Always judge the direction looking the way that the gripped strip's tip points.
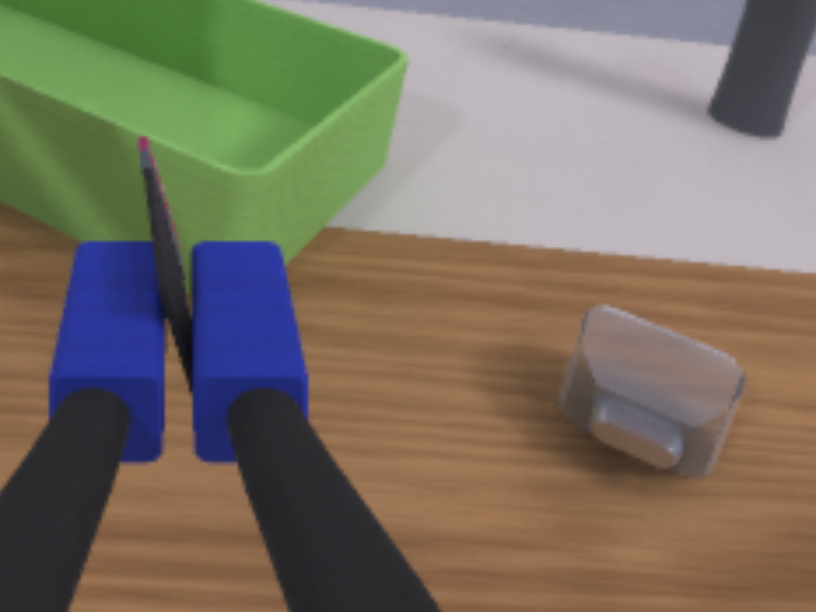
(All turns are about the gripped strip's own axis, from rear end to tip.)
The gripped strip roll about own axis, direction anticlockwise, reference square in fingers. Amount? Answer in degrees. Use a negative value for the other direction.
15.8
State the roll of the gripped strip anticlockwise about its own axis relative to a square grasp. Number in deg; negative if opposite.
15.8
